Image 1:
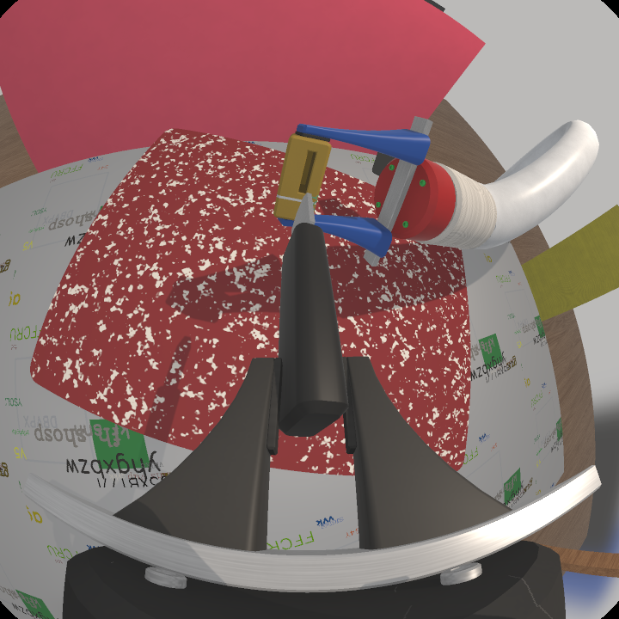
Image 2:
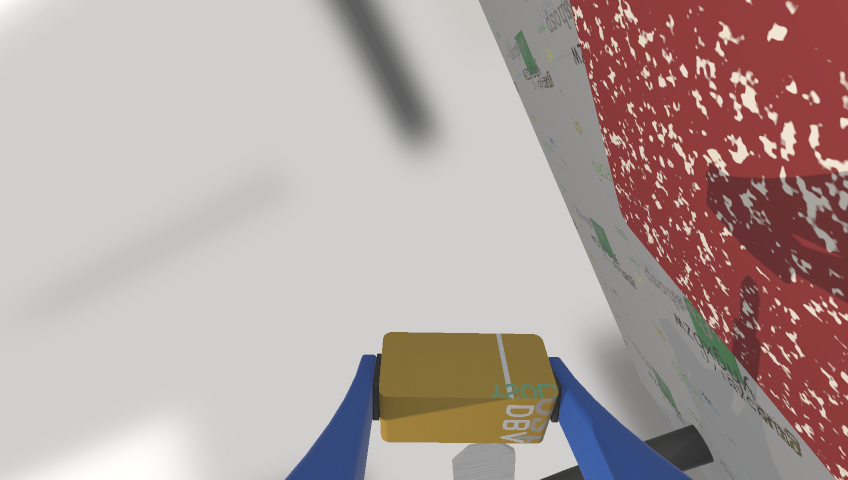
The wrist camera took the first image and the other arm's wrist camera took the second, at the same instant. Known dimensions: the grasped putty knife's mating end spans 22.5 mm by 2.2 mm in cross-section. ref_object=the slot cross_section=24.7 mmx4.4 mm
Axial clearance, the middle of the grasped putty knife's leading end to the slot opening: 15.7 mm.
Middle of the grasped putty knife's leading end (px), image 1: (300, 205)
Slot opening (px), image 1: (307, 172)
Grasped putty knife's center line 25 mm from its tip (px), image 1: (301, 229)
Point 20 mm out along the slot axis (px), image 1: (308, 180)
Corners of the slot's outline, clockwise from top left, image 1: (308, 150), (316, 152), (305, 193), (298, 192)
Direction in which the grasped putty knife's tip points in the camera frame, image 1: [-0.04, -0.74, 0.67]
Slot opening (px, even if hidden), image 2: (442, 416)
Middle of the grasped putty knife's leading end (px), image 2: (483, 443)
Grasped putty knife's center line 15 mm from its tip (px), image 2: (483, 467)
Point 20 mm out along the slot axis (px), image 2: (439, 450)
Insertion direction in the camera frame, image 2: [0.03, -0.82, -0.57]
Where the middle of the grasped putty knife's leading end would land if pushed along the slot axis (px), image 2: (488, 416)
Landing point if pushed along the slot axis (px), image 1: (300, 197)

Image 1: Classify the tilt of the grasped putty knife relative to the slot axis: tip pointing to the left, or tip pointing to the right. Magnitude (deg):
1 degree left

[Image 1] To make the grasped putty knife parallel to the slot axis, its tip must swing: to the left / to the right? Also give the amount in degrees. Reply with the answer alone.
1 degree right

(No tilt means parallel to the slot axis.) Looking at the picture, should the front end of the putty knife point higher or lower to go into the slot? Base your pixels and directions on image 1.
lower

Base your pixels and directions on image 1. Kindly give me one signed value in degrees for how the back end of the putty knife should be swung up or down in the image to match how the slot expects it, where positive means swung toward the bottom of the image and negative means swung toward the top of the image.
-7°

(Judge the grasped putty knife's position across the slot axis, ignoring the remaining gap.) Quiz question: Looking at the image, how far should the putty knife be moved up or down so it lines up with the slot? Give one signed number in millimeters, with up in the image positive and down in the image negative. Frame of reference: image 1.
+14.6 mm

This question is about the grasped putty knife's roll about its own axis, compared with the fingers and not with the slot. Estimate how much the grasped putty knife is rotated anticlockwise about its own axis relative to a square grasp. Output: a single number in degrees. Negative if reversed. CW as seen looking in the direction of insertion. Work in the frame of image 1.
-22

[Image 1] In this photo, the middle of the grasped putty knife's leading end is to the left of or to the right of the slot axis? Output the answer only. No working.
Left

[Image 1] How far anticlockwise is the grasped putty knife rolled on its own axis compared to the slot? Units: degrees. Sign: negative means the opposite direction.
-8

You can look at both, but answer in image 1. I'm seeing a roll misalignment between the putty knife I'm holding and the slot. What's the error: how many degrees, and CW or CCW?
8° CW

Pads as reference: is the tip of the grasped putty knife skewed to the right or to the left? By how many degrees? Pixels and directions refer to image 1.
2 degrees left
